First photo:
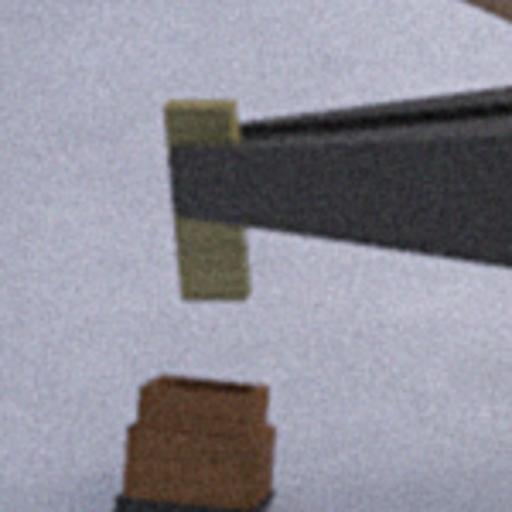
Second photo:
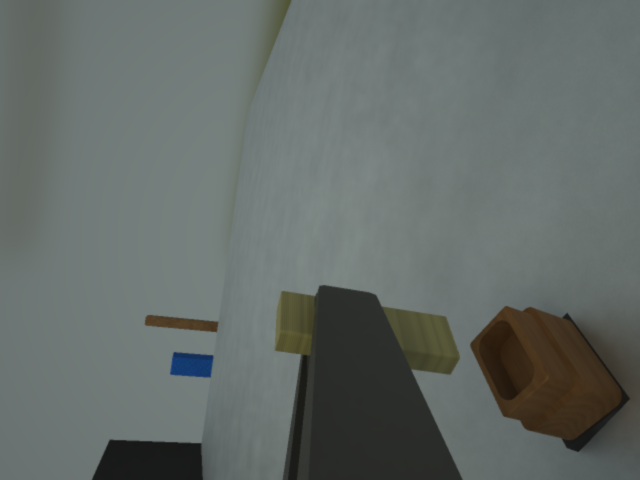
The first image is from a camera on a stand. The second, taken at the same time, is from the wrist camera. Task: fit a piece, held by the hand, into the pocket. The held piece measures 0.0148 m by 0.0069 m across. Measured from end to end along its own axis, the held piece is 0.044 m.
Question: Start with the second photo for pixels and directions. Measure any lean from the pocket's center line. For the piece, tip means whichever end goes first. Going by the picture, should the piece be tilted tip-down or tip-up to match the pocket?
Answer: tip-down

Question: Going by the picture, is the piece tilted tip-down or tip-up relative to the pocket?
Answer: tip-up

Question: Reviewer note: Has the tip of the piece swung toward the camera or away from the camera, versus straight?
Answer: The tip has swung 13° toward the camera.

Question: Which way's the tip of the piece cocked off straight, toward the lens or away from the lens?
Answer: Toward

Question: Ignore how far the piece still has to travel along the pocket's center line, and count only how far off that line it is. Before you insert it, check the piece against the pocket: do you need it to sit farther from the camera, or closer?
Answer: Farther

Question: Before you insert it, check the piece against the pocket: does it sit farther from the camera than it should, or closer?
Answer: Closer

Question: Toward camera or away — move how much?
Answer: 0.9 mm away from the camera.

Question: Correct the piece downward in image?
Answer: No

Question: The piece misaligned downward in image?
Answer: Yes
